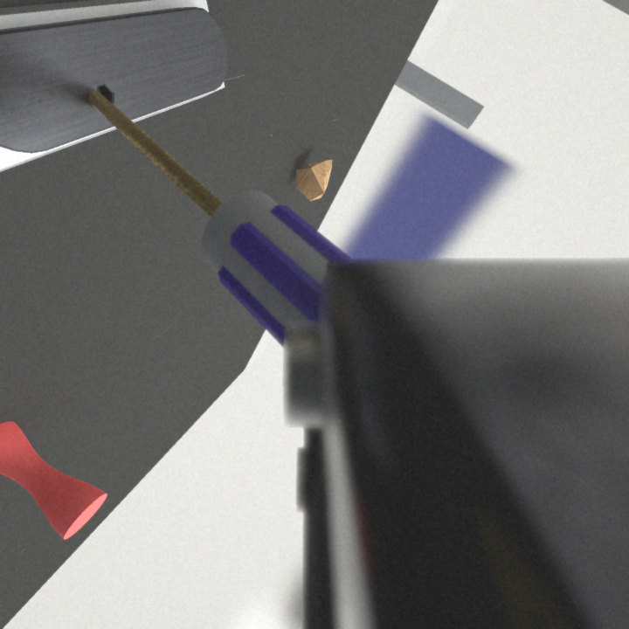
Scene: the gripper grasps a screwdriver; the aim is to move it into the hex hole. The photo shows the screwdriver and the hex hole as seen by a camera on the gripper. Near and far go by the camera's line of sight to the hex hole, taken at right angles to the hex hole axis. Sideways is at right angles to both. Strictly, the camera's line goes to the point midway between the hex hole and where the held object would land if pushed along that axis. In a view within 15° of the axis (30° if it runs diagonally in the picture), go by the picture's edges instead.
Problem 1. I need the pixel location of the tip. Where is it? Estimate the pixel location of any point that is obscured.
(96, 99)

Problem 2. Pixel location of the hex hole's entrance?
(105, 94)

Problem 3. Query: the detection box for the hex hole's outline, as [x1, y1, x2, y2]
[98, 85, 113, 103]

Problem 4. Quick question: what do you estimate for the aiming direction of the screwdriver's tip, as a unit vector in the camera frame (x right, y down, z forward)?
[-0.69, -0.65, 0.32]

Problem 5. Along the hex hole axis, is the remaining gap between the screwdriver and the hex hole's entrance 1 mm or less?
yes

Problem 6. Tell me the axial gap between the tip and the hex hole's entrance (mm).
0.8

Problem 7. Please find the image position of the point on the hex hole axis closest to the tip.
(107, 95)

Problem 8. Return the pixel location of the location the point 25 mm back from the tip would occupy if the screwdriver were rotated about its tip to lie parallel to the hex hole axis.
(154, 108)

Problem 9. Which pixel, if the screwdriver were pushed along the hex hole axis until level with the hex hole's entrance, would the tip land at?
(94, 98)

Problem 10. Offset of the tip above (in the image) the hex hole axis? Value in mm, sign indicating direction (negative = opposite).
-1.4

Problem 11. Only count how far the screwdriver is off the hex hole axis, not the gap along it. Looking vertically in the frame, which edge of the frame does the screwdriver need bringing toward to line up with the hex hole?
The top edge

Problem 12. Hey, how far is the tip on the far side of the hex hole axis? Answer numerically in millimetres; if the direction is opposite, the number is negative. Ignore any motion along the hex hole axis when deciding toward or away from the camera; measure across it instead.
-3.5

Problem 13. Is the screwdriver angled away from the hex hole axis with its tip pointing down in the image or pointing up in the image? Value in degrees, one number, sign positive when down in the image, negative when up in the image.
-17

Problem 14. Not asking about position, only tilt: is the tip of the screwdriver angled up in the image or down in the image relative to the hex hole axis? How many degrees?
17° up

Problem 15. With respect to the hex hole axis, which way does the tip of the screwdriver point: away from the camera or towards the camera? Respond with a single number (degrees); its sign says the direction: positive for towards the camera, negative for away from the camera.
-10
